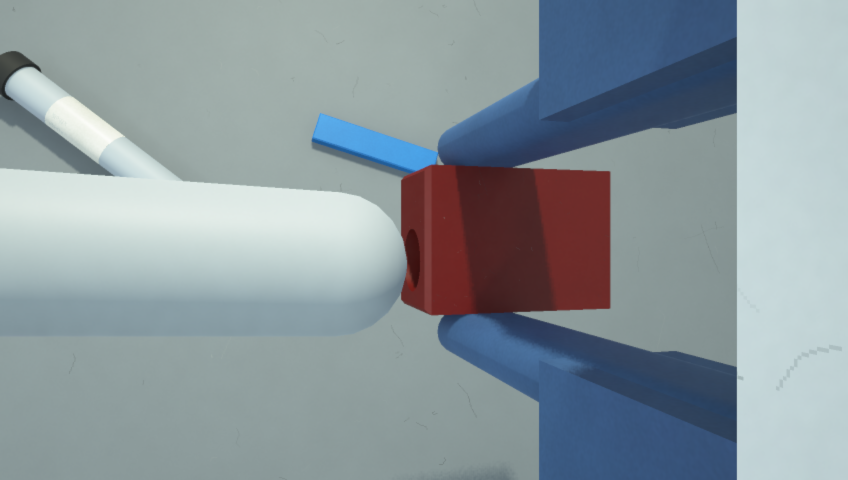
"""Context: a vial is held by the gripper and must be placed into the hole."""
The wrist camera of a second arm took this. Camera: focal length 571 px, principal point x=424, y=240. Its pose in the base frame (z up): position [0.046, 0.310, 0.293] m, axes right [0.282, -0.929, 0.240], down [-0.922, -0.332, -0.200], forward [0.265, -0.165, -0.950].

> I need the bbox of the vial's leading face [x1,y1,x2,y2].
[400, 252, 406, 280]
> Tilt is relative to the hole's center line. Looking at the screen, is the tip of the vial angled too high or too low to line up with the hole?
Too low
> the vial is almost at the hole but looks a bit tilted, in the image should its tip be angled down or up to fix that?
its tip should be angled up.
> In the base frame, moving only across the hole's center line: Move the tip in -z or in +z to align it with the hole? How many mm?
-z, 87.2 mm
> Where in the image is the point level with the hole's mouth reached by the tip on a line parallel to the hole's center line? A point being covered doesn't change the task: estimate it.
x=576, y=264
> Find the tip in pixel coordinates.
x=403, y=266
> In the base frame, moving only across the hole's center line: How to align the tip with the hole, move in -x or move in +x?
+x
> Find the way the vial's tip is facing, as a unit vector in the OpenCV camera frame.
[0.96, 0.05, 0.28]
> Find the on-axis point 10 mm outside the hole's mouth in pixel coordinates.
x=377, y=260
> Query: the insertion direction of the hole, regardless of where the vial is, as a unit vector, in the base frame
[0.34, -0.94, -0.03]
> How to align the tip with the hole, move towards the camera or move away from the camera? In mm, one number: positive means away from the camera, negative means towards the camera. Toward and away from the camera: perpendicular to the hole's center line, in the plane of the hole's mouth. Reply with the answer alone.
88.6
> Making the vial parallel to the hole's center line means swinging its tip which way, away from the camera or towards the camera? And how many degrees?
towards, 0.2°
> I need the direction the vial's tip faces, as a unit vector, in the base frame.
[0.30, -0.95, -0.04]
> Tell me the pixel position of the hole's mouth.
x=411, y=260
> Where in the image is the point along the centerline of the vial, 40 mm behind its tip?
x=36, y=253
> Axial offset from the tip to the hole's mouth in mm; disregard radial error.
24.4 mm
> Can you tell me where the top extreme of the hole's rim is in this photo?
x=411, y=228
